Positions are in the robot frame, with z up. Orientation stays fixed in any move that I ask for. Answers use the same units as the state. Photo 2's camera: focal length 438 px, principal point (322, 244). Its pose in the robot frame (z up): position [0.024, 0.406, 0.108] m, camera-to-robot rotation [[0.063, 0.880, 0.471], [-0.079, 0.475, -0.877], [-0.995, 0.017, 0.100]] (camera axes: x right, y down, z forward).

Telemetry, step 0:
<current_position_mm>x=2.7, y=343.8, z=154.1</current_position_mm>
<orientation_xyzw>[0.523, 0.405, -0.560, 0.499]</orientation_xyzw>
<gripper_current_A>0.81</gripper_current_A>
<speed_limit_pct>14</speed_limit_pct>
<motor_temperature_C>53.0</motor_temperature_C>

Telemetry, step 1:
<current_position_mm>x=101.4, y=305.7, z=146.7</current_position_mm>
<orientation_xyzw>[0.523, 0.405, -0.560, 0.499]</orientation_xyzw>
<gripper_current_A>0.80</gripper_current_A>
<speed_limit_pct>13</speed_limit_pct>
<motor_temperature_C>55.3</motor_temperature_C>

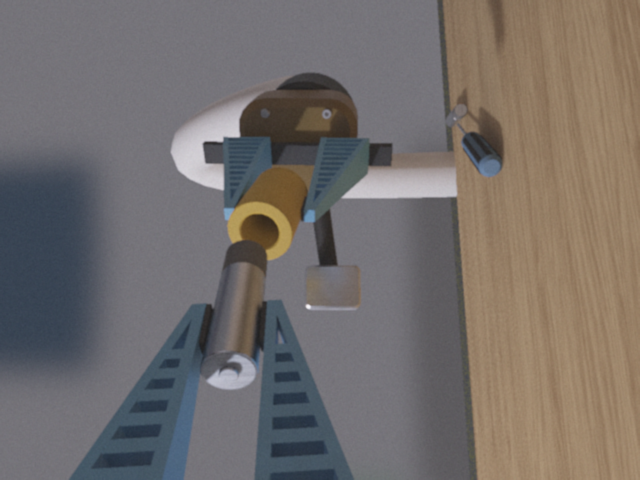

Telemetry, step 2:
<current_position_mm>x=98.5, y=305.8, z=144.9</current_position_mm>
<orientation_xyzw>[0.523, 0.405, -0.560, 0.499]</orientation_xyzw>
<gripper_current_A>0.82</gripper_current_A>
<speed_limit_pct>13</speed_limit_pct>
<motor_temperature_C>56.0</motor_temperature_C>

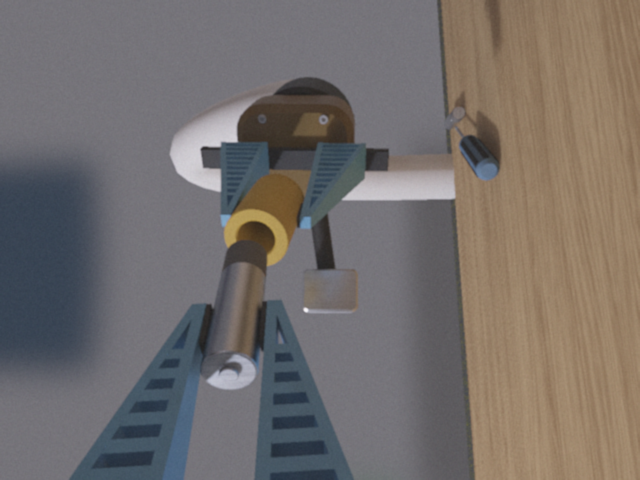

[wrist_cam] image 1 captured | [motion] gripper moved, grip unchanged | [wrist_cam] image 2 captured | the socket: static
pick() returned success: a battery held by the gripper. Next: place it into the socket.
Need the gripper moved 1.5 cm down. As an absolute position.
x=98.5, y=305.8, z=129.9
